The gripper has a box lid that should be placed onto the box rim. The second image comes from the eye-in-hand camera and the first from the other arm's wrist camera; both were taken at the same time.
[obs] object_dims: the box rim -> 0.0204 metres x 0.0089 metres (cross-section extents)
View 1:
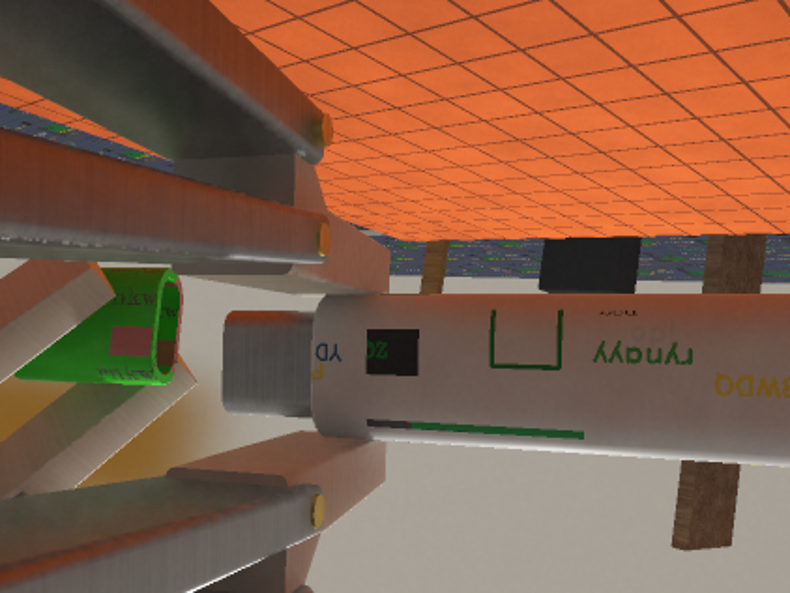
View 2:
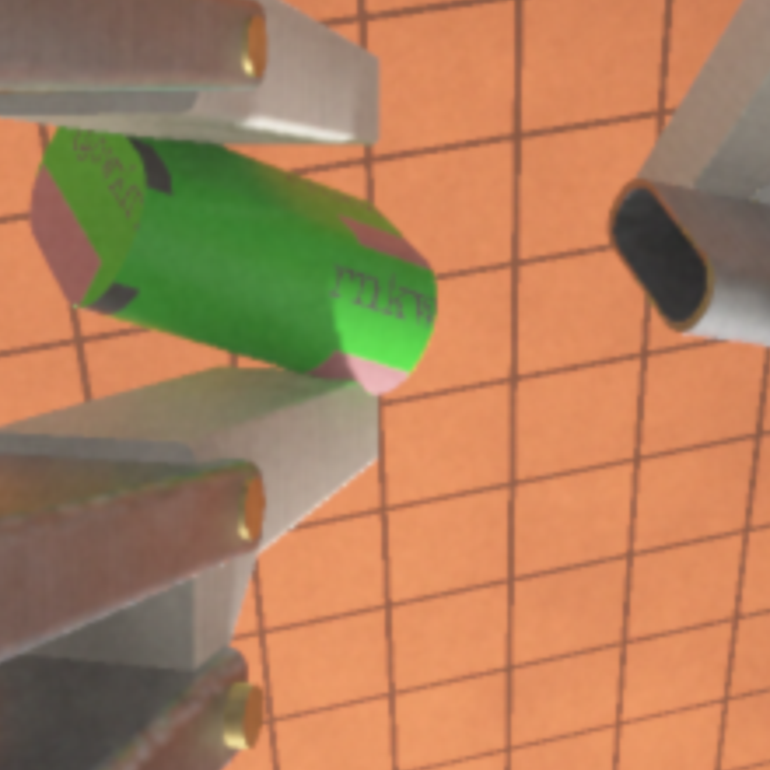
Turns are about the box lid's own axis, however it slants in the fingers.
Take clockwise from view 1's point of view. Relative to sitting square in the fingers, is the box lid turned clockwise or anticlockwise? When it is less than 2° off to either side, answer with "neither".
anticlockwise
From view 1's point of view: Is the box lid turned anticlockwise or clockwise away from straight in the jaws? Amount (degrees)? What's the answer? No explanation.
anticlockwise, 27°
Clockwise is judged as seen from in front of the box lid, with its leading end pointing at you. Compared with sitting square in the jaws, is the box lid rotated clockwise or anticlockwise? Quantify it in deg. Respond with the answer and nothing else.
anticlockwise, 27°
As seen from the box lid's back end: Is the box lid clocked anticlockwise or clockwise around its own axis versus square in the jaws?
clockwise
